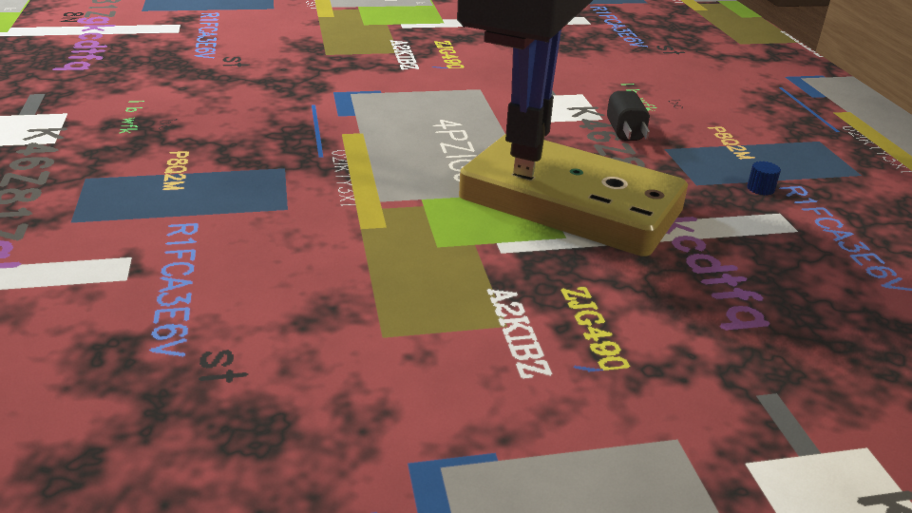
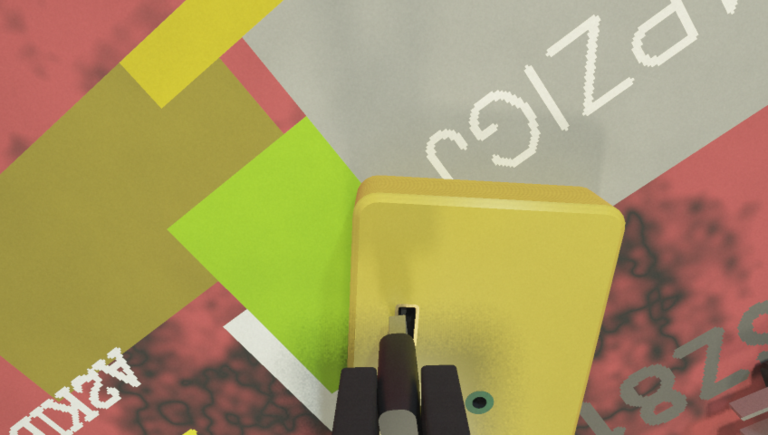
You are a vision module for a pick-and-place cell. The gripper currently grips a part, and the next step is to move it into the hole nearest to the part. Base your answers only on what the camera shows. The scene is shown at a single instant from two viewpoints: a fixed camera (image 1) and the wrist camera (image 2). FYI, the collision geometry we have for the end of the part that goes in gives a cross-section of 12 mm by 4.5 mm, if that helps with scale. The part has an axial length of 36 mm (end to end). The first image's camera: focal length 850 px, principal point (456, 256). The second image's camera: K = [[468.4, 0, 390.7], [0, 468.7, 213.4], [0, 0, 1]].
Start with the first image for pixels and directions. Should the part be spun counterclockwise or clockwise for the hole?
Clockwise
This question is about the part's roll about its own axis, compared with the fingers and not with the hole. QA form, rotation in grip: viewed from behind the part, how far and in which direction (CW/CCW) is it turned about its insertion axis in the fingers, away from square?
5° CCW
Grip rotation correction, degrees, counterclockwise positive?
-5°
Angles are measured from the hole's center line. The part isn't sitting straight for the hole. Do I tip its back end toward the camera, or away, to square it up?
Away
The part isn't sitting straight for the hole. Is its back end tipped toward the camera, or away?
Toward
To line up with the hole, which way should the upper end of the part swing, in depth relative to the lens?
Away from the lens
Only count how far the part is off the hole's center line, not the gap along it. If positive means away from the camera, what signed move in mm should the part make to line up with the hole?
+2.0 mm
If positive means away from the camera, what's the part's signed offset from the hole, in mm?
-2.0 mm
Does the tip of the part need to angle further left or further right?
Further right
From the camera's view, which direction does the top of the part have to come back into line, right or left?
Left
